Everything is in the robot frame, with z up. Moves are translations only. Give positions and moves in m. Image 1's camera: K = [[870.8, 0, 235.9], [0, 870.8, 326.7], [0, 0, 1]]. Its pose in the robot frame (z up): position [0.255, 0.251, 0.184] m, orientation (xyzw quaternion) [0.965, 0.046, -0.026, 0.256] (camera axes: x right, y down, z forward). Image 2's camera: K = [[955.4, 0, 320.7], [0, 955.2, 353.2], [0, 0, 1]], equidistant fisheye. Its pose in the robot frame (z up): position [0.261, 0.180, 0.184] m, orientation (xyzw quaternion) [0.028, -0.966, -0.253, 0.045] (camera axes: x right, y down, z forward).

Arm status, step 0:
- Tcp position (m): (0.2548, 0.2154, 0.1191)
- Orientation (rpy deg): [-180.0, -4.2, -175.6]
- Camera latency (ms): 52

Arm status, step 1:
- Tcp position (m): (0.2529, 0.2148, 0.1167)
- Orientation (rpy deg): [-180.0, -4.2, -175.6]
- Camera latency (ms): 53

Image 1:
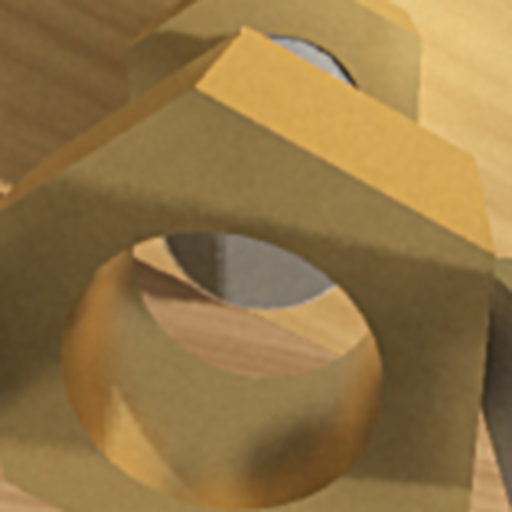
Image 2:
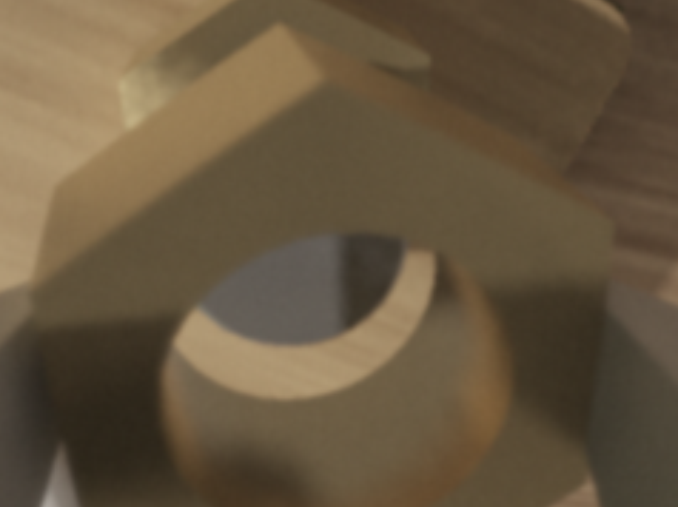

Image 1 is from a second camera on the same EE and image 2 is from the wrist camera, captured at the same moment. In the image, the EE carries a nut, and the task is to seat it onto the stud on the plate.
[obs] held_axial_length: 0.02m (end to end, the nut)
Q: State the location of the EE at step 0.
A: (0.2548, 0.2154, 0.1191)

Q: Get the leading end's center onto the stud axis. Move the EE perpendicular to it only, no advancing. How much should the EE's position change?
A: (0.0000, 0.0012, 0.0000)
